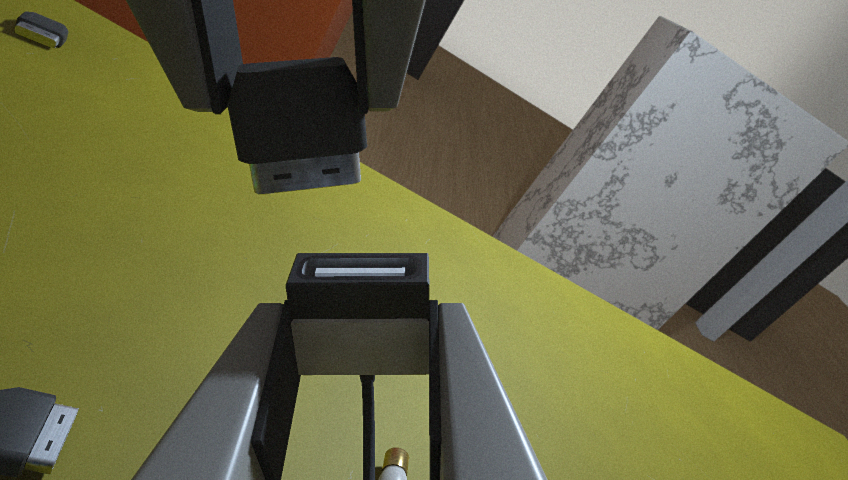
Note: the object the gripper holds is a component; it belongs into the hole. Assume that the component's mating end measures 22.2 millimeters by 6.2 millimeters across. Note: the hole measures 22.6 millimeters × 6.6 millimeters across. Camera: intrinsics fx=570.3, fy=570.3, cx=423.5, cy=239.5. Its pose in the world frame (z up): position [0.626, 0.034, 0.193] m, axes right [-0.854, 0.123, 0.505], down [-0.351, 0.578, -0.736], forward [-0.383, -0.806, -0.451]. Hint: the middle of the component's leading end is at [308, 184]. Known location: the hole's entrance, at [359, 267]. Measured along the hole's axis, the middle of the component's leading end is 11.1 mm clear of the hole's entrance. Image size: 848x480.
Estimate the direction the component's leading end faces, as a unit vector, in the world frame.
[-0.52, 0.12, -0.85]
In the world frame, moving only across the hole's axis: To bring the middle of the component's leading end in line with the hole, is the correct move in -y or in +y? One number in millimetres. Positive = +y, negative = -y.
+16.3
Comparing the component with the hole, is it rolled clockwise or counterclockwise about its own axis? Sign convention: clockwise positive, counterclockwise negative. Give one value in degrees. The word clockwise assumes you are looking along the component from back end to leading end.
-13
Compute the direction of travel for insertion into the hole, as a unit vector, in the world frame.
[-0.50, 0.09, -0.86]
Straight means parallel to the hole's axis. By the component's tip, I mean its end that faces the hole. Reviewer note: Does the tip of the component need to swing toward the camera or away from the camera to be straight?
The tip needs to swing 2° away from the camera.
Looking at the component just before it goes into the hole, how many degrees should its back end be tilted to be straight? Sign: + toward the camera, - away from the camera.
+2°
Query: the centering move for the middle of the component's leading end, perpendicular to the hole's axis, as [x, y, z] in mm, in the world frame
[-7.7, 16.3, 6.2]
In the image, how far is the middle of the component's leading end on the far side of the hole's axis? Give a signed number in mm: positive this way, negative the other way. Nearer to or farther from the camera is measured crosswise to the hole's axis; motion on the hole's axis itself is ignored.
+16.8
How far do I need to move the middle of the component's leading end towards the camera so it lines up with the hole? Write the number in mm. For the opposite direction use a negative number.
+16.8
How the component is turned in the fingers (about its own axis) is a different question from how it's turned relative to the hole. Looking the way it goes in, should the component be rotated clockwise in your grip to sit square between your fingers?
Yes
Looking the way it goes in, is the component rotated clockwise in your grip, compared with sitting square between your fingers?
No
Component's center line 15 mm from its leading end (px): [298, 114]
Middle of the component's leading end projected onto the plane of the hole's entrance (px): [313, 230]
